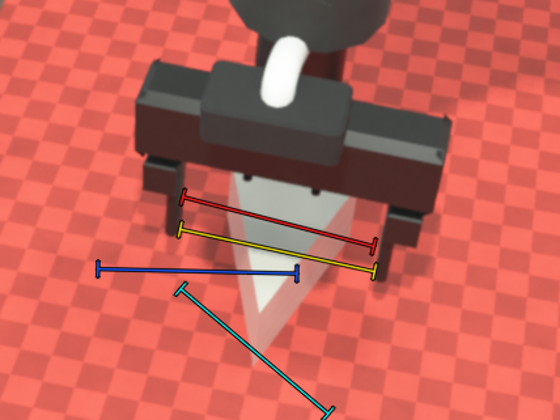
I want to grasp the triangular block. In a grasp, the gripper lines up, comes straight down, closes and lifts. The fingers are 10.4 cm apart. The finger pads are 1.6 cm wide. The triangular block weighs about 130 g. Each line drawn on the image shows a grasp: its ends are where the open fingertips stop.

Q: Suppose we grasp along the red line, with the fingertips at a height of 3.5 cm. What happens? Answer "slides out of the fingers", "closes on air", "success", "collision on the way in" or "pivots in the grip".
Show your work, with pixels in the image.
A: Open fingertips: (182, 197) and (373, 246)
Way in: clear.
The fingers overlap it by 0.7 cm from their tips.
Width at the pads: 5.0 cm
Once gripped, the pads press on it about 20° from head-on.
Weight: about 130 g
Center of mass: (280, 243), 0.2 cm horizontally from the middle of where it's gripped
The pads can hold that.
Answer: success
